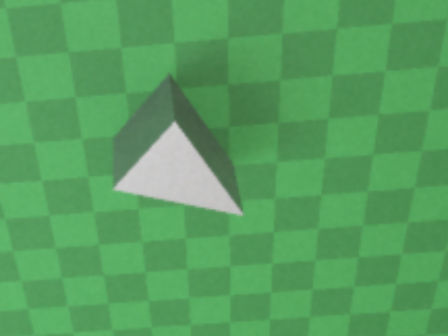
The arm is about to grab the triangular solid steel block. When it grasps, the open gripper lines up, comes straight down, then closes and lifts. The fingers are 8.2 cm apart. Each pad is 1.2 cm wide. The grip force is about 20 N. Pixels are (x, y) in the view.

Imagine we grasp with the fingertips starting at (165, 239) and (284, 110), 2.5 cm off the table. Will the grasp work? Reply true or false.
true
